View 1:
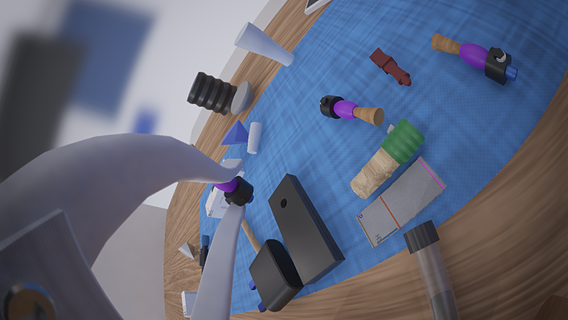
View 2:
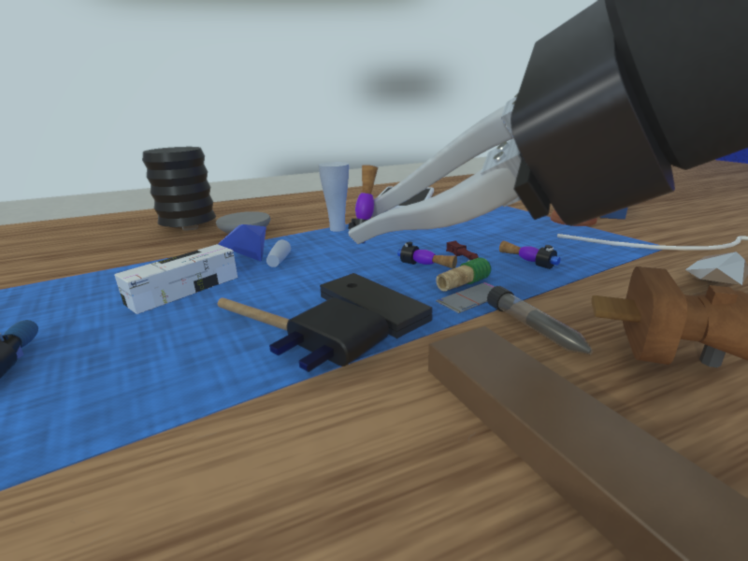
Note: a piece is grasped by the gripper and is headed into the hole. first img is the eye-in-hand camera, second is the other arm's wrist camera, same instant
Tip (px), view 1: [250, 199]
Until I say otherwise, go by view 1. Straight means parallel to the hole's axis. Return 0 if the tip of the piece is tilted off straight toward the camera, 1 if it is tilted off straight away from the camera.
1
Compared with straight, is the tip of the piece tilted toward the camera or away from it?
The tip is tilted 7° away from the camera.
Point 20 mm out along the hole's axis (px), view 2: [350, 256]
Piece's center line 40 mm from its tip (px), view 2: [368, 178]
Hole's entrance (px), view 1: [283, 203]
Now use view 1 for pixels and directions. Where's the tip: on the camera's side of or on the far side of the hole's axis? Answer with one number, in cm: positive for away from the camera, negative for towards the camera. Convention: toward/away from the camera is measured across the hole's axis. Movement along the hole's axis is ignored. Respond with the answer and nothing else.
-0.68
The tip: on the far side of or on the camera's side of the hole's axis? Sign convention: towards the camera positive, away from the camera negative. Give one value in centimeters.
0.68
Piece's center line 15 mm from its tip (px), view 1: [231, 186]
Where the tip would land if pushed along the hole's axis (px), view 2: [361, 286]
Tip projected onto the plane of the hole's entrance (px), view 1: [289, 205]
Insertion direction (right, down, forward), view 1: [0.79, 0.25, 0.56]
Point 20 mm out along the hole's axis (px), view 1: [259, 198]
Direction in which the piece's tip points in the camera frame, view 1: [0.61, 0.59, 0.53]
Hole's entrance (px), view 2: [352, 285]
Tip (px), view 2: [360, 243]
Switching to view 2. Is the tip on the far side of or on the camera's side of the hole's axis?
Camera's side
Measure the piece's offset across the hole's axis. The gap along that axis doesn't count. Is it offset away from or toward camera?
Toward
